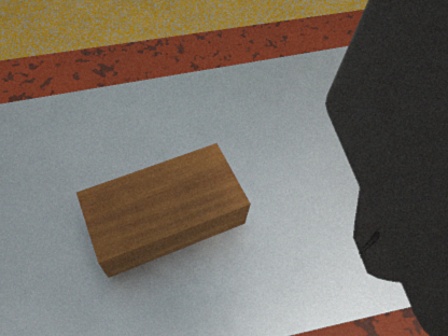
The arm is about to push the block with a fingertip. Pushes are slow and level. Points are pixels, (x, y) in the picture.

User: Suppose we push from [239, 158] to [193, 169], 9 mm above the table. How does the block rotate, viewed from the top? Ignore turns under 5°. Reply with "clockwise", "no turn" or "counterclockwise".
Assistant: counterclockwise
